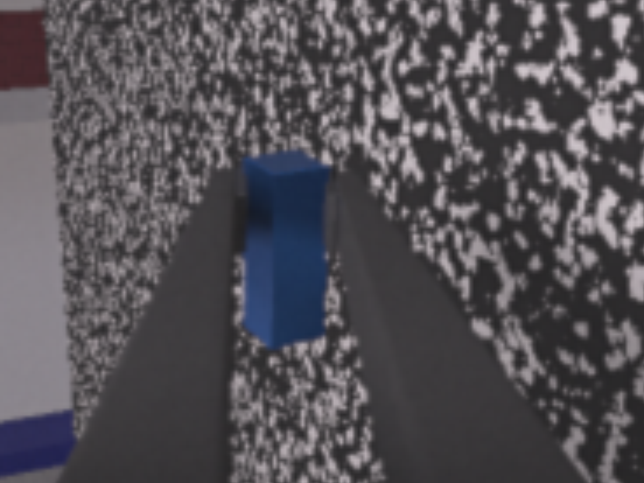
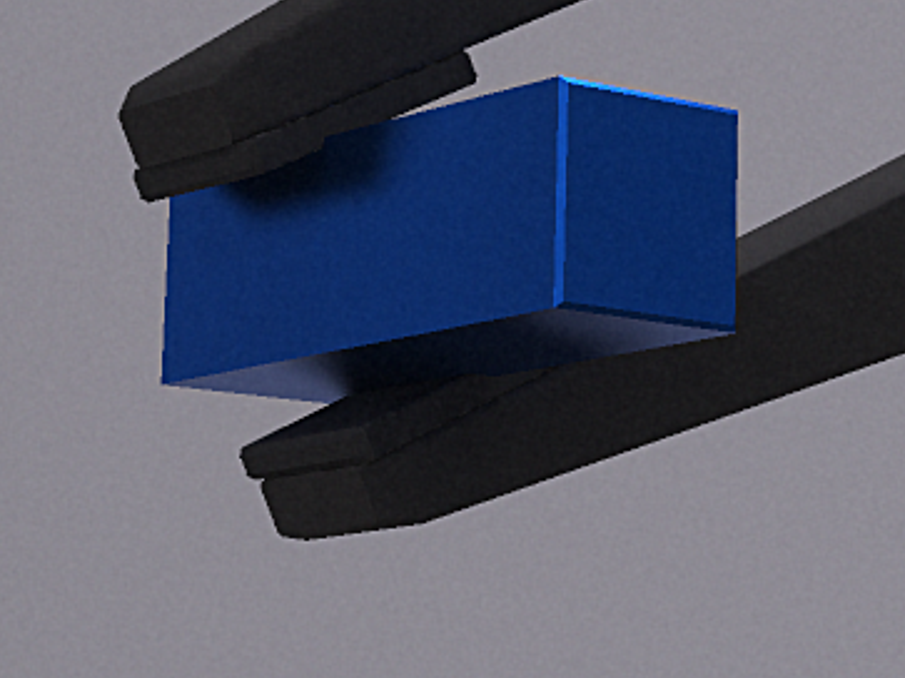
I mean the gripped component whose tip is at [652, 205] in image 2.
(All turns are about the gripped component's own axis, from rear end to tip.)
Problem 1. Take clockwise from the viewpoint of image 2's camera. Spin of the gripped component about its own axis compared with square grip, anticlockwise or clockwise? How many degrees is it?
Clockwise, 27 deg

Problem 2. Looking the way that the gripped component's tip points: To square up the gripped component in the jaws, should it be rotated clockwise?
Yes

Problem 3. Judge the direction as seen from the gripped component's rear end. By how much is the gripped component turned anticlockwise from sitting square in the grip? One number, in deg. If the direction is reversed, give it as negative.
27
